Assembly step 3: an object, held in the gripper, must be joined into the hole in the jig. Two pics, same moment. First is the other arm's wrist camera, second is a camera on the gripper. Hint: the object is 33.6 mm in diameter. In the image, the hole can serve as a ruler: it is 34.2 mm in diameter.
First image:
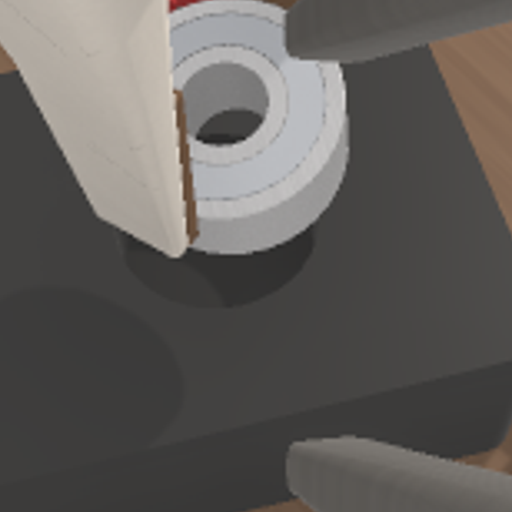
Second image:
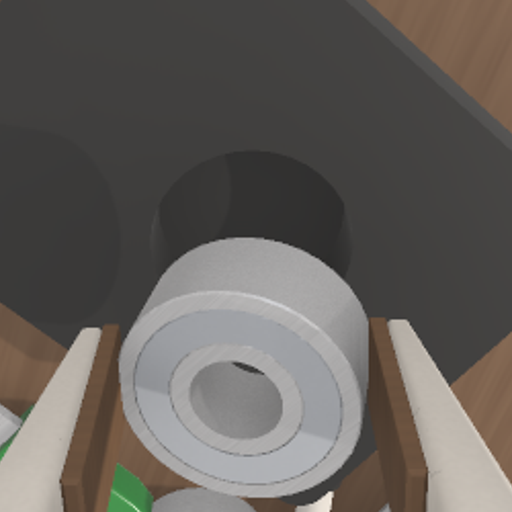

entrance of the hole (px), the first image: [216, 217]
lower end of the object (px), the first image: [235, 147]
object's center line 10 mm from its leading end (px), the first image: [226, 118]
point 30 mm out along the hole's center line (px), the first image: [206, 104]
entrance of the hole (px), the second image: [251, 245]
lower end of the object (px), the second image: [257, 338]
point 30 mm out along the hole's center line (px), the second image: [253, 343]
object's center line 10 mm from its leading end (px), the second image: [242, 380]
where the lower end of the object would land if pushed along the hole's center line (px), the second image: [255, 267]
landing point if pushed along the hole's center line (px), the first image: [239, 226]
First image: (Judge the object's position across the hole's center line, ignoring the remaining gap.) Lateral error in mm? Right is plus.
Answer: 3.8 mm
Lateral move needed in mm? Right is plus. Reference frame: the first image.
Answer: -3.8 mm
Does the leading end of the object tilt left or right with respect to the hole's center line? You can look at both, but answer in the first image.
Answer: right
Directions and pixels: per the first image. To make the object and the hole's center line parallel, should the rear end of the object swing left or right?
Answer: right
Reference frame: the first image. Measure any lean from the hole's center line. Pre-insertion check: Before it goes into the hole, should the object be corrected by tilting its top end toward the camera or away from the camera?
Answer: Its top end should be tilted 11° away from the camera.
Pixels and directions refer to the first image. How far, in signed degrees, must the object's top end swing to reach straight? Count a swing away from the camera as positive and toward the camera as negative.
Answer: +11°
